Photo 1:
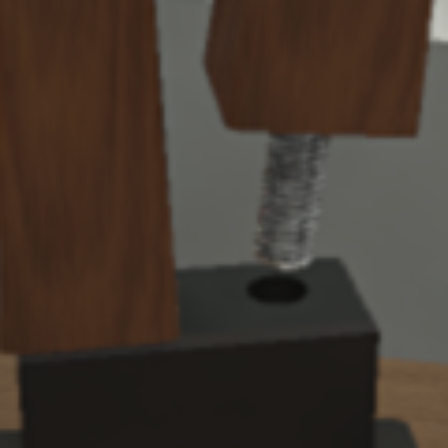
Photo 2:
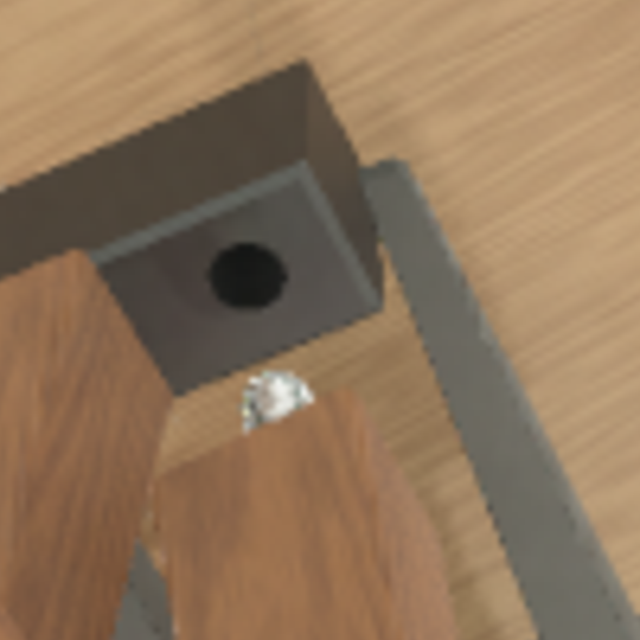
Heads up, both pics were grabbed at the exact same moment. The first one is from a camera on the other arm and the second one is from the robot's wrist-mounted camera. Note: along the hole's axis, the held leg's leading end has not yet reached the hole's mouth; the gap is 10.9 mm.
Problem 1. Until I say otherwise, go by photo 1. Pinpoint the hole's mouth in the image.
(277,289)

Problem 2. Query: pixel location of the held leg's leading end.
(282,254)

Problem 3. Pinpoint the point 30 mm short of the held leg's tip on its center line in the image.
(313,40)

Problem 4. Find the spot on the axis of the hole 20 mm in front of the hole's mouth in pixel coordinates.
(279,160)

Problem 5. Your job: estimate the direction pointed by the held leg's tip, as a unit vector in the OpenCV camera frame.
[-0.13, 0.92, 0.38]

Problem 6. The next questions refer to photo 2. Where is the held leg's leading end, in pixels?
(275,400)

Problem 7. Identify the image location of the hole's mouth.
(248,277)

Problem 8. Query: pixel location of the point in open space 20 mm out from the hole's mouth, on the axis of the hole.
(242,363)

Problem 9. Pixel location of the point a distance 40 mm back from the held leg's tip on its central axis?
(316,618)

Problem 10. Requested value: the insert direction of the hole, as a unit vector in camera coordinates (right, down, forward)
[-0.11, -0.45, 0.88]

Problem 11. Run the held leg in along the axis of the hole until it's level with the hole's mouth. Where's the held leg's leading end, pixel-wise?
(276,352)

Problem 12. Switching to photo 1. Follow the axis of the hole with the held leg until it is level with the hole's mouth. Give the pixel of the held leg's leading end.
(281,327)

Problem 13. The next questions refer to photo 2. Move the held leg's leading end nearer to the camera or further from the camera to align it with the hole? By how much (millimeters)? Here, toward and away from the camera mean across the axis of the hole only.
nearer, 9.8 mm

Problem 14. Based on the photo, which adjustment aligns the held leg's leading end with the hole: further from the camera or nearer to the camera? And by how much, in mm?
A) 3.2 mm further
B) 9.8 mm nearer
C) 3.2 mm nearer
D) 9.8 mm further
B

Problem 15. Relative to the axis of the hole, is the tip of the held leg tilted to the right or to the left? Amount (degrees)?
left, 7°

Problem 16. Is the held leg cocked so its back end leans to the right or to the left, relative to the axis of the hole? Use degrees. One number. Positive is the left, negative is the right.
-7
